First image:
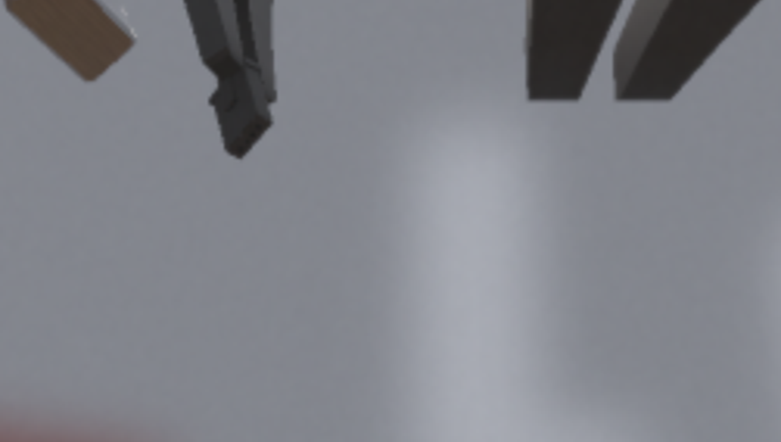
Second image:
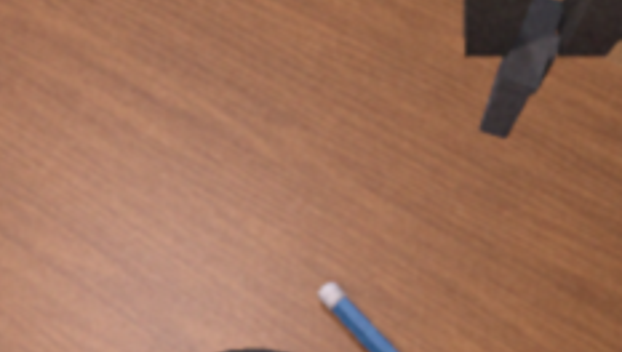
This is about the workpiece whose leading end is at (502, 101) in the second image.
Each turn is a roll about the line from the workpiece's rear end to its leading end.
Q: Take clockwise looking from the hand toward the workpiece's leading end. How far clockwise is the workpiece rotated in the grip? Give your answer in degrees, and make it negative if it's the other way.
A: +18
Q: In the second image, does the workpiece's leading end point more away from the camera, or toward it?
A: away
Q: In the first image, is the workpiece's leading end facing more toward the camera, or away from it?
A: toward
